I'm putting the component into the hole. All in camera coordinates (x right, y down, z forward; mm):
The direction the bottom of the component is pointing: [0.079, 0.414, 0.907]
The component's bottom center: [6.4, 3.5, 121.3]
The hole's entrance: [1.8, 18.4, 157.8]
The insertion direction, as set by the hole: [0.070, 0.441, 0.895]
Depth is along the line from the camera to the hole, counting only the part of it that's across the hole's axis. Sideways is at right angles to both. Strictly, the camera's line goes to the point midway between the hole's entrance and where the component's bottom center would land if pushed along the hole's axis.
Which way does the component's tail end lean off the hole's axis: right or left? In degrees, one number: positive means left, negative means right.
1
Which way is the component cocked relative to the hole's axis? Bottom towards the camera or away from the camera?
Away
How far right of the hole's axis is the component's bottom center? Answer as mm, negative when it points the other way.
7.1
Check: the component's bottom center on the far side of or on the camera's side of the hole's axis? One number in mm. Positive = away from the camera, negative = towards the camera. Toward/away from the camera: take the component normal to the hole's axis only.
-3.5
